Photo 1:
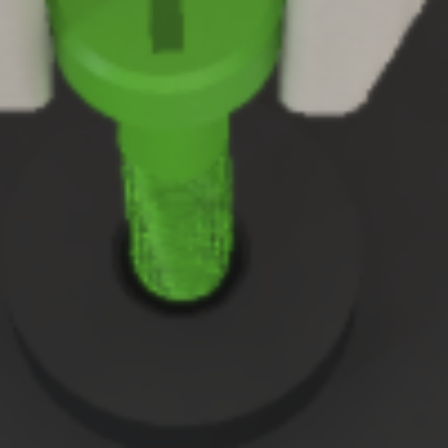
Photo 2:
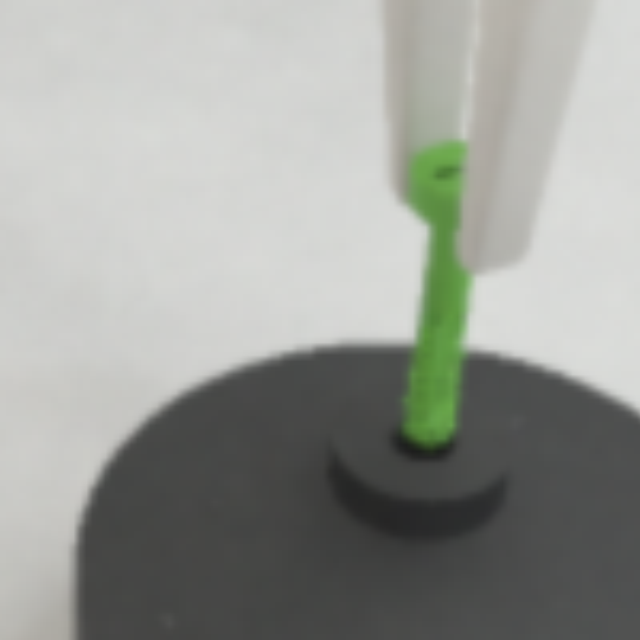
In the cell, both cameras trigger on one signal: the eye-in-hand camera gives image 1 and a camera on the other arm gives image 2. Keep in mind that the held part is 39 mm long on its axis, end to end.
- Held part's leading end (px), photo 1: (181, 256)
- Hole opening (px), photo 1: (180, 252)
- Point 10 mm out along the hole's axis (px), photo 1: (177, 193)
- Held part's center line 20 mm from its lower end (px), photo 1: (174, 129)
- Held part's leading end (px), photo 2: (428, 428)
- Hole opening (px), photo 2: (422, 438)
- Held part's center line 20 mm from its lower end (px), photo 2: (445, 299)
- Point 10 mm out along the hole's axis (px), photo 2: (431, 375)
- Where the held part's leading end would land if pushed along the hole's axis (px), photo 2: (427, 436)
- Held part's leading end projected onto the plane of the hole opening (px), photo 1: (182, 263)
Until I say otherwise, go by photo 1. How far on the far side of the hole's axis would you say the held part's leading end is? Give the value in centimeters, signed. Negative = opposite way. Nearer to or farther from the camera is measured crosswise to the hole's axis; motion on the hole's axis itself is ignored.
-0.07
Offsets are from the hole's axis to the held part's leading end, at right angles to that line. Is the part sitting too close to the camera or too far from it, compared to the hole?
Too close
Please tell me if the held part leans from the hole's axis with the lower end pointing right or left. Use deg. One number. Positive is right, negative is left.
0
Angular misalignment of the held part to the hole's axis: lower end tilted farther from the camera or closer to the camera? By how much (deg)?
0°
